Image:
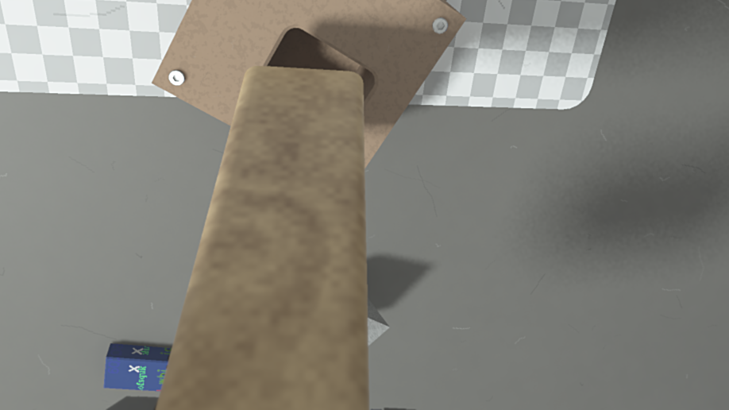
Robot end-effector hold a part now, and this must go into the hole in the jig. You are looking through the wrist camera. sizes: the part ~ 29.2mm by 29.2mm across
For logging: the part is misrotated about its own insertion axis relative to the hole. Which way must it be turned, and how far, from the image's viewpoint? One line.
clockwise 29 degrees

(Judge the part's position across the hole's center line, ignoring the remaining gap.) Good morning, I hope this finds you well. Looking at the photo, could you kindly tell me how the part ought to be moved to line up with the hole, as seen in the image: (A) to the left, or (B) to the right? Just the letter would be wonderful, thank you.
B

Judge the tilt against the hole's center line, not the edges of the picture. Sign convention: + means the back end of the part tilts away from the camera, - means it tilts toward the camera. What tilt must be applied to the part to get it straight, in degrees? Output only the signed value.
-16

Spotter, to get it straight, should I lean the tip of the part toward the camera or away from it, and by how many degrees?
Away from the camera, 16°
